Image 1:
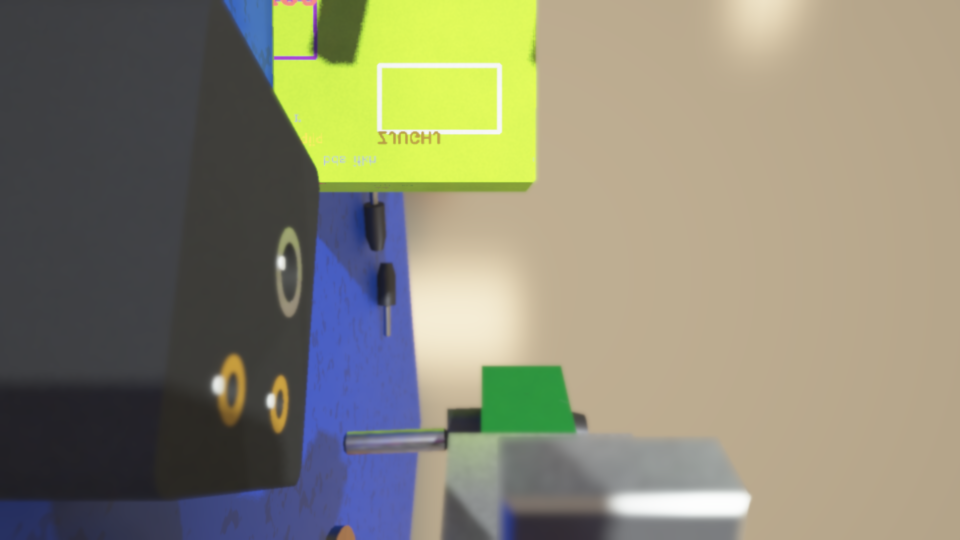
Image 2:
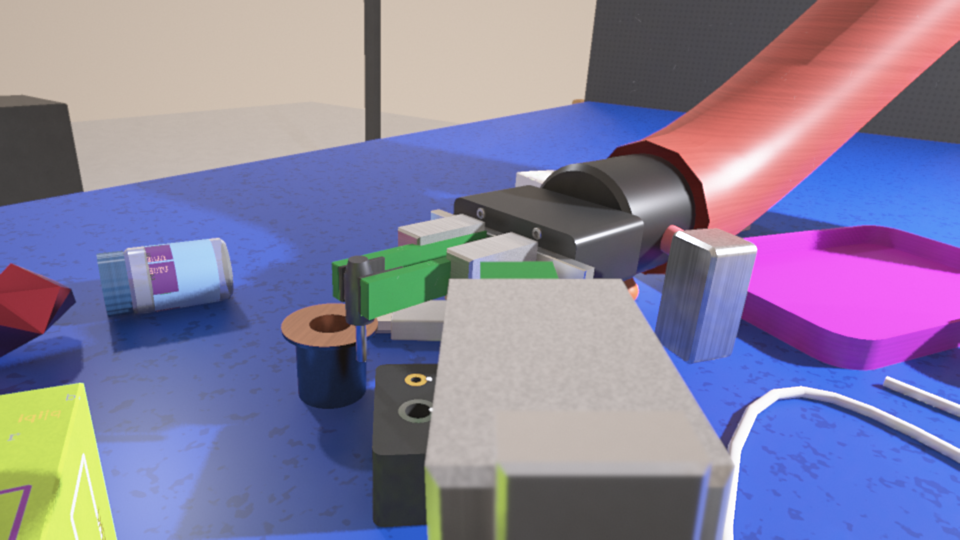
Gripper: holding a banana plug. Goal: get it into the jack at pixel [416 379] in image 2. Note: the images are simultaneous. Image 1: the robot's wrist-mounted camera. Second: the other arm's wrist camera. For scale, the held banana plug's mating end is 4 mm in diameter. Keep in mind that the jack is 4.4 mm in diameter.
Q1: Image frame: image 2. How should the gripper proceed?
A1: Swing the banana plug's rear end 2 deg farther from the camera, pivoting on its tip. Move the banana plug 20 mm right and 5 mm closer to the camera. Then guide it straight in.
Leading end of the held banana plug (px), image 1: (344, 443)
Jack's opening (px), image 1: (279, 404)
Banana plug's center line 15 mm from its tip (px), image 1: (430, 439)
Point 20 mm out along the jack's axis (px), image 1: (415, 404)
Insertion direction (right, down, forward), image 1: [-1.00, 0.00, 0.00]
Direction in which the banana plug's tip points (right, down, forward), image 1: [-1.00, 0.03, -0.03]
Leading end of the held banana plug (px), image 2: (361, 360)
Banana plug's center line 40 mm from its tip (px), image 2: (358, 264)
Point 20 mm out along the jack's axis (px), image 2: (417, 333)
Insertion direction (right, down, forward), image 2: [-0.06, 0.93, 0.37]
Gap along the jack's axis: 6 mm
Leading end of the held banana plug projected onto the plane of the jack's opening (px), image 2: (362, 373)
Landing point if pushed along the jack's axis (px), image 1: (310, 443)
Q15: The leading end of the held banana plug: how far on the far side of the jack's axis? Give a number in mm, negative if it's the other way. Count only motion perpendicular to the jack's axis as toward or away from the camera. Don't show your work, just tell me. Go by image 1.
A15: 20
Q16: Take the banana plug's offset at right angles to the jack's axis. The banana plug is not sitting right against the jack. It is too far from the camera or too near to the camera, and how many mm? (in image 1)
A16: Too far from the camera, by 20 mm.
